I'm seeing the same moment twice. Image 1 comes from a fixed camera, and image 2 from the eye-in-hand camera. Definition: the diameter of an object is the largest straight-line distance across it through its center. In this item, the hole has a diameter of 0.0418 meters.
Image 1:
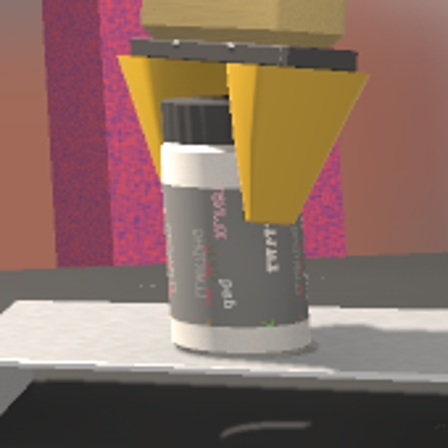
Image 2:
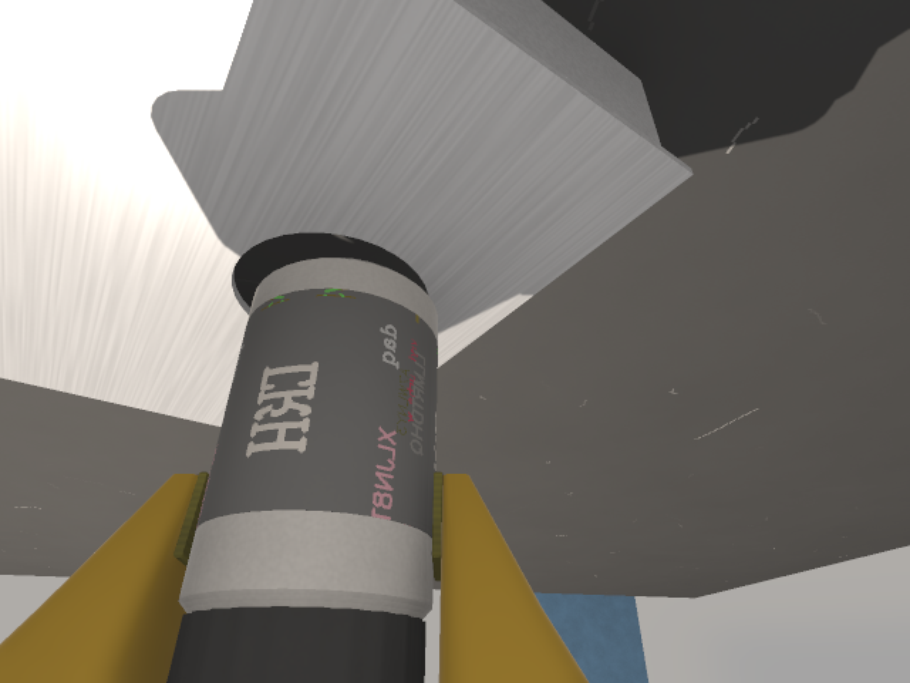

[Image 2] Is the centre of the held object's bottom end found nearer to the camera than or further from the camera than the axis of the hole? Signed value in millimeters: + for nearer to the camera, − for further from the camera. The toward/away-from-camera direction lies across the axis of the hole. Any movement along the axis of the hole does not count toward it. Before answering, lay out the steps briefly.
Image 2: leading end at [348, 311], hole at [333, 300]
Image 1: leading end at [241, 347], hole at [247, 344]
Let g be the gap along the axis, d the offset away from image 2's camera, and s the offset to the right in image 2
s ≈ 3.7 mm
In image 2 it looks 1.8 mm out along the axis: 0.81 g + 0.59 d - 0.01 s = 1.8
In image 1 it looks -2.0 mm across the axis (right is positive): -0.97 d + 0.25 s = -2.0
Solving: g = 0.1 mm, d = 3.0 mm
Final answer: -3.0

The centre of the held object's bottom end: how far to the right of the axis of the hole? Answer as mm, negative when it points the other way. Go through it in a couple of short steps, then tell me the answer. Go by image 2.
Leading end at [348, 311], hole at [333, 300]
Gap along the axis ≈ 0.1 mm
Pushed straight in, it lands at [348, 310]
Its miss has a component of 17.0 px to the right
Scale that way ≈ 4.64 px/mm
Offset = 17.0 / 4.64 = 3.7 mm
Final answer: +3.7
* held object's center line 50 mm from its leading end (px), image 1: [230, 179]
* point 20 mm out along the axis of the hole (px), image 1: [243, 278]
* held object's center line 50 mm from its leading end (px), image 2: [318, 544]
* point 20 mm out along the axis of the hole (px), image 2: [321, 381]
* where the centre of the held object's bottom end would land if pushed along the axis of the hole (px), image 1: [241, 347]
